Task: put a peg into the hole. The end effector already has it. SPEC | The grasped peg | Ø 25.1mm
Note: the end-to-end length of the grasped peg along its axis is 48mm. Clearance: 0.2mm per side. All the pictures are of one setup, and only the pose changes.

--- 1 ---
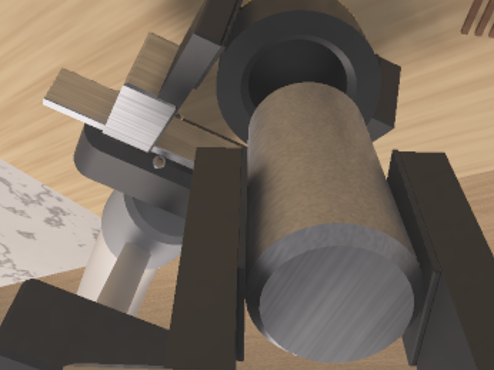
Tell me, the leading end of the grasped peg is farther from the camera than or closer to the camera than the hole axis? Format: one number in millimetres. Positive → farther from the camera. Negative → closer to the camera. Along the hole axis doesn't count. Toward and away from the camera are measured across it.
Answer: 0.0

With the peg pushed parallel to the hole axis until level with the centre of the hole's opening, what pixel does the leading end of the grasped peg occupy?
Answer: [298, 88]

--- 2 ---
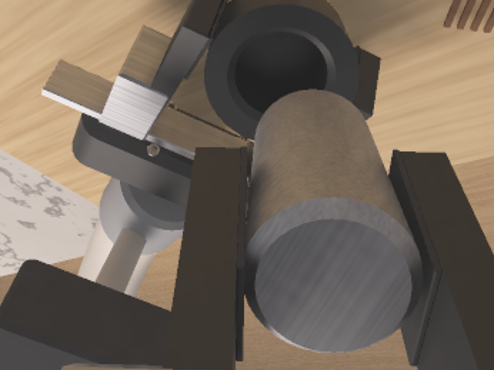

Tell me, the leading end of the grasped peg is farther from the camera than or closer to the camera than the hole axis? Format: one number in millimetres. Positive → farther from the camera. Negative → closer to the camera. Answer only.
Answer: 1.8

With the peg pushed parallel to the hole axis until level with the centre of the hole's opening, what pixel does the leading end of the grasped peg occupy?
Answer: [300, 81]
